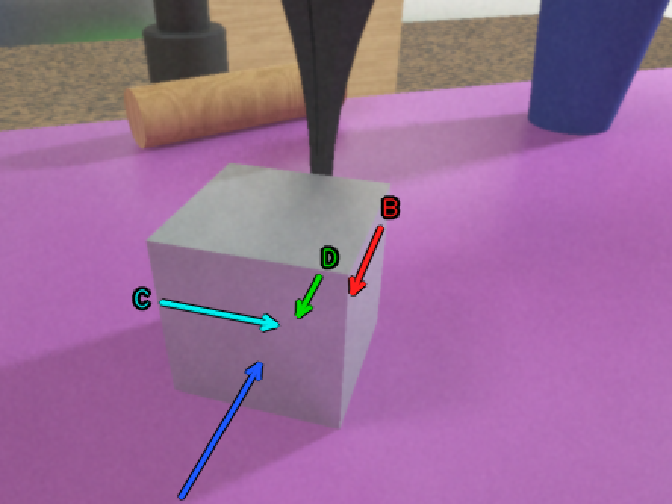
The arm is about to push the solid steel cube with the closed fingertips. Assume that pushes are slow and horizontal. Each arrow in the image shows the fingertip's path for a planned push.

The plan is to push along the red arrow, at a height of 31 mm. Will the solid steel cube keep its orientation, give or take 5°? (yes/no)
no

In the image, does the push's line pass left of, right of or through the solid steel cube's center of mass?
Right of it

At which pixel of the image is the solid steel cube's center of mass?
(281, 288)

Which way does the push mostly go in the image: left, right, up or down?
down

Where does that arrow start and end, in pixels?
From (380, 227) to (352, 292)
